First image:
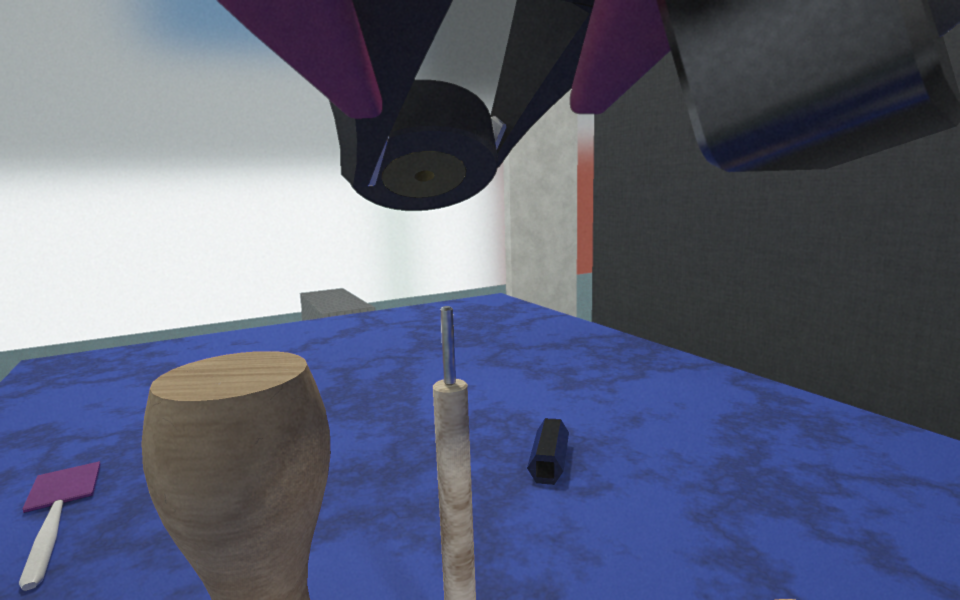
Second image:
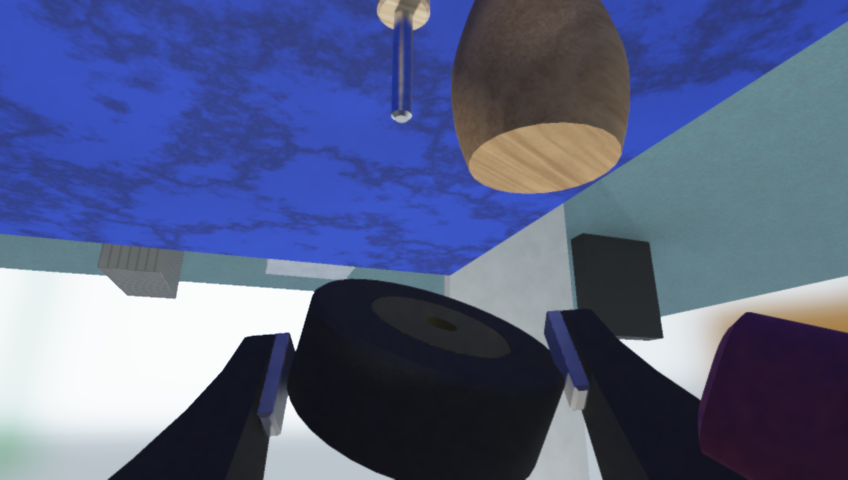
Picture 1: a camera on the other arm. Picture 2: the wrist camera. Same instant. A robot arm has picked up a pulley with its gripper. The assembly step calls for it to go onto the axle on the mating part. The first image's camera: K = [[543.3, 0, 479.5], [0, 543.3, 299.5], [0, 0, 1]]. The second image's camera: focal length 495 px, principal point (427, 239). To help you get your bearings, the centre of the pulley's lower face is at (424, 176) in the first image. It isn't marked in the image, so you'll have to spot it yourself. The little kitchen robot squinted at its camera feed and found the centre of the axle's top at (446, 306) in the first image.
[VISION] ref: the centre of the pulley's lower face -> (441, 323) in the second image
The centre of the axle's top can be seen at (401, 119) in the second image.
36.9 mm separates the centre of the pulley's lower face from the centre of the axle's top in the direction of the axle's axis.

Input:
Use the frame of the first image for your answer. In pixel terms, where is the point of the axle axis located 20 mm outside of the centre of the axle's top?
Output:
(443, 237)

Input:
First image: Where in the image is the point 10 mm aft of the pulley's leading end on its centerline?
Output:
(420, 143)

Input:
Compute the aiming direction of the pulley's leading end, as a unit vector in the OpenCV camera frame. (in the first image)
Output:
[0.14, 0.94, -0.32]

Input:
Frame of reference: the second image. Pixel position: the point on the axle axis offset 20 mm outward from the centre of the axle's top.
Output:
(399, 223)

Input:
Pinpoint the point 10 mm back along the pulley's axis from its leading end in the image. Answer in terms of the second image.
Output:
(421, 382)

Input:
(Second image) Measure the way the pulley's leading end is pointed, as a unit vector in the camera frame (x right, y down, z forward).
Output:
[0.30, -0.95, -0.13]

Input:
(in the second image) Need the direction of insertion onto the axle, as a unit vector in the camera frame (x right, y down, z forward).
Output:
[0.00, -0.95, 0.32]

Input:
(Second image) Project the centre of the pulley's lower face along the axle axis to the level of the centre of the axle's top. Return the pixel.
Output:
(439, 115)

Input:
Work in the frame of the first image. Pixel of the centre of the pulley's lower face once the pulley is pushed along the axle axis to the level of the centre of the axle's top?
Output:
(431, 311)

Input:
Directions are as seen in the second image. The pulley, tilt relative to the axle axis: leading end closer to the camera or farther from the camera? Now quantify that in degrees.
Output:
Closer, 27 deg

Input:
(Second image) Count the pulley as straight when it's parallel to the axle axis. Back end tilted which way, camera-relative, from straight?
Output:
Away from the camera.

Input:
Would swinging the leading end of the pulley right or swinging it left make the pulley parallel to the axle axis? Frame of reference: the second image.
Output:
Left

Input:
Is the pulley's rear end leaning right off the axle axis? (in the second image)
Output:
No

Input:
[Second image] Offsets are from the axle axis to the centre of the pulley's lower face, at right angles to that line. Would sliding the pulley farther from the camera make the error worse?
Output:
No

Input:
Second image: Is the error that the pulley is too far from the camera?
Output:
No
